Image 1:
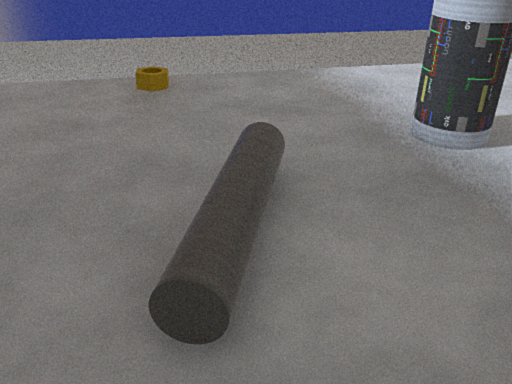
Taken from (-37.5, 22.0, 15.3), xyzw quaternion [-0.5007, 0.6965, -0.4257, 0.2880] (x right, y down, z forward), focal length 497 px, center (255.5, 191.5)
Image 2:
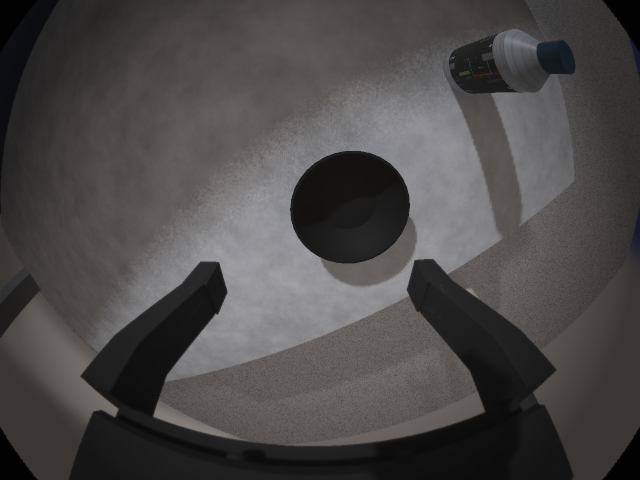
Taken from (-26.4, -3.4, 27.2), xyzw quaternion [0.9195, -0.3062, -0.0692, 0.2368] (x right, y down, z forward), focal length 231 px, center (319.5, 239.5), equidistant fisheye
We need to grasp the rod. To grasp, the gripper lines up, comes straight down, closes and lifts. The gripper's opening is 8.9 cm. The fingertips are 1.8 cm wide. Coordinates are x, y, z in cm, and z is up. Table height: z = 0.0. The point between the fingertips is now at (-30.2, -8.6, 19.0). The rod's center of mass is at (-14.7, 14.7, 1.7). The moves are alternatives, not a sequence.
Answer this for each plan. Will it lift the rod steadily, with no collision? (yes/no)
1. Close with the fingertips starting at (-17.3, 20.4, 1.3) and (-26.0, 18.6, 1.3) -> no
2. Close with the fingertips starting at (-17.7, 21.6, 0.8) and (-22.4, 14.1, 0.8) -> yes
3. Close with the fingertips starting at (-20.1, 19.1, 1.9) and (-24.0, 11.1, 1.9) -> no
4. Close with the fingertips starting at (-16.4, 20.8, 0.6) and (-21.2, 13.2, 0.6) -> yes
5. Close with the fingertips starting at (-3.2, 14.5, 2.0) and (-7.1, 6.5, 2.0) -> no
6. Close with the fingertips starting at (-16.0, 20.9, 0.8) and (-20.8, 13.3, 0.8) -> yes
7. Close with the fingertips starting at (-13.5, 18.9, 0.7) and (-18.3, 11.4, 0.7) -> yes
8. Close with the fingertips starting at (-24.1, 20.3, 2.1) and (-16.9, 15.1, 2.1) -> no
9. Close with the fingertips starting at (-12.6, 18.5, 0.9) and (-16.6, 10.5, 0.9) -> yes
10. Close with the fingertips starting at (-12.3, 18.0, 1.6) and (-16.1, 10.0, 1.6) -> yes
